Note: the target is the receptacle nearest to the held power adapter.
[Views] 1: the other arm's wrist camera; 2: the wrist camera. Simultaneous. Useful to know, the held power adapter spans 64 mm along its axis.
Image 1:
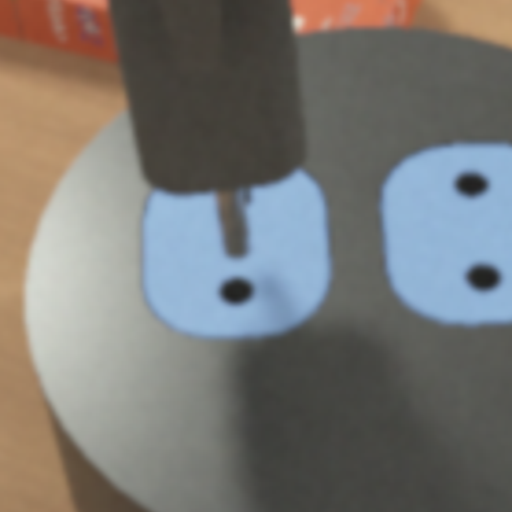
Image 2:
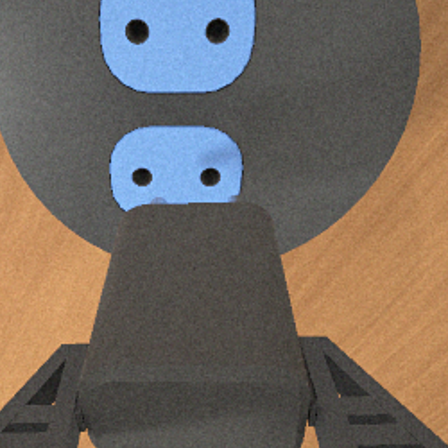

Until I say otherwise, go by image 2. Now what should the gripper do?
Tilt the held power adapter's tail end 3° right, pivoting on its leading end. Roll it 3° clockwise, as seen from its tail end. Move the held power adapter 5.1 mm left. Then slide it straight in.

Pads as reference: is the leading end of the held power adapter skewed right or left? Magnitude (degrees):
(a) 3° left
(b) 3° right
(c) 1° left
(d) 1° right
b

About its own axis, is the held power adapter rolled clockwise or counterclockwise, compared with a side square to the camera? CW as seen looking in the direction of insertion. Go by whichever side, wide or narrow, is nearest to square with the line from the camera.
Counterclockwise

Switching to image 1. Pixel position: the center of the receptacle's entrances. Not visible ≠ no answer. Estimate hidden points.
x=235, y=243

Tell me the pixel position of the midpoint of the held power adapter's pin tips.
x=233, y=204

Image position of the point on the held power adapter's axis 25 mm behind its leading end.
x=214, y=81

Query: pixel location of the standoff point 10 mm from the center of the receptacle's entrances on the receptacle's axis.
x=230, y=202

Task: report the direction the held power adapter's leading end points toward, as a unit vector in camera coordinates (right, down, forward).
[0.10, 0.64, 0.76]

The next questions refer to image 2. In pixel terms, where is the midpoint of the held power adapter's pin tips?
x=196, y=202

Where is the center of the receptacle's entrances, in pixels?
x=176, y=177

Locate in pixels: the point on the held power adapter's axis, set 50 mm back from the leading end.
x=193, y=355

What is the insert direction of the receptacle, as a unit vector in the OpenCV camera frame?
[0.02, -0.54, 0.84]

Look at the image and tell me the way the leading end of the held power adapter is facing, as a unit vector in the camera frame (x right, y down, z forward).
[0.07, -0.56, 0.82]

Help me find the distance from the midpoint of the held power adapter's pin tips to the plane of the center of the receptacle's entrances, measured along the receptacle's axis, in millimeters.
15.6 mm

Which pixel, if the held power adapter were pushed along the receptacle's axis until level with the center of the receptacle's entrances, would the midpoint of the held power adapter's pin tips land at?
x=194, y=175

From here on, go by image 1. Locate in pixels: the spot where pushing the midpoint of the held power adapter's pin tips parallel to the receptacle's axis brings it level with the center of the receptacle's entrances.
x=239, y=268

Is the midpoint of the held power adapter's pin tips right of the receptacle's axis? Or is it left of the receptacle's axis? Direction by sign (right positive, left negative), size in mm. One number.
0.3
